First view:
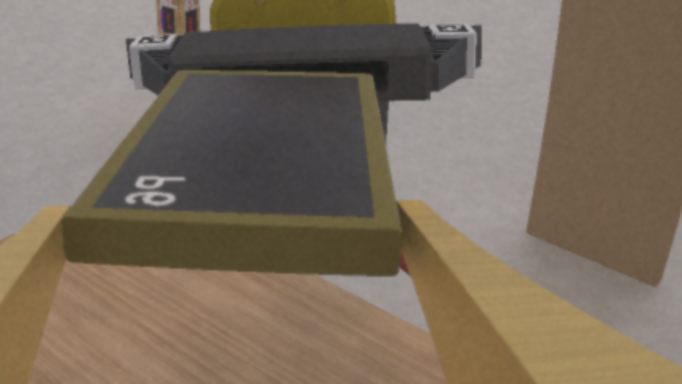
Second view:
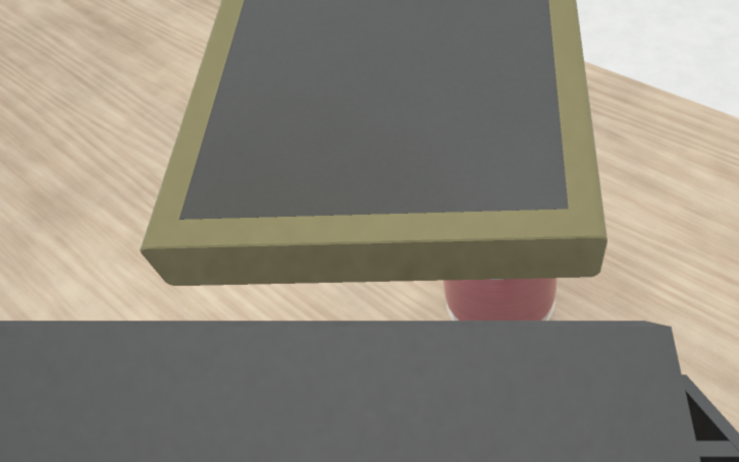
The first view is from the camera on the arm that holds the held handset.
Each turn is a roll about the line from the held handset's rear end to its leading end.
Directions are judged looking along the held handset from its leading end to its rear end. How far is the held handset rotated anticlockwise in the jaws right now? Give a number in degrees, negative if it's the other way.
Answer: 0.1
